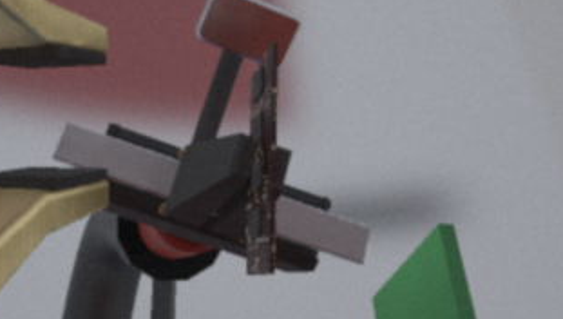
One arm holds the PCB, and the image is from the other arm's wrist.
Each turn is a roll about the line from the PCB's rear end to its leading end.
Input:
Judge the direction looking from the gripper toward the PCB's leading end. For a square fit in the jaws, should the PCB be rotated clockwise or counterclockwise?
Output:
Counterclockwise
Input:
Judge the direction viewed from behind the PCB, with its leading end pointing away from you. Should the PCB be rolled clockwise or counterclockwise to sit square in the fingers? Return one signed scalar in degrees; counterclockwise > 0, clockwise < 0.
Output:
14
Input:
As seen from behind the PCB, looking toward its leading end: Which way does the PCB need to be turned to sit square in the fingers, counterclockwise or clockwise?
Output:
Counterclockwise
